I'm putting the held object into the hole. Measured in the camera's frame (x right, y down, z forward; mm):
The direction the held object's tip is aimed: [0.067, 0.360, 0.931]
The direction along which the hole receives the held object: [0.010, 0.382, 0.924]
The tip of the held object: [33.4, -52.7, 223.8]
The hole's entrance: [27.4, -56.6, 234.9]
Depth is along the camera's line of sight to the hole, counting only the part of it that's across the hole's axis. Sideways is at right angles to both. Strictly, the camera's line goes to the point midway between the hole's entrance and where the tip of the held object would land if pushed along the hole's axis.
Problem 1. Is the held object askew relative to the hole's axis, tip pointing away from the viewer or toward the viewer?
away
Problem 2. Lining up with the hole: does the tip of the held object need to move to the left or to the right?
left
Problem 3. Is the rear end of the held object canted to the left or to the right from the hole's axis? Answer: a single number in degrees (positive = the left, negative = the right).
+2.9
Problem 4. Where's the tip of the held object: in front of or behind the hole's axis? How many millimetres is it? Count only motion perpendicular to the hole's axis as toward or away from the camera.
6 mm in front
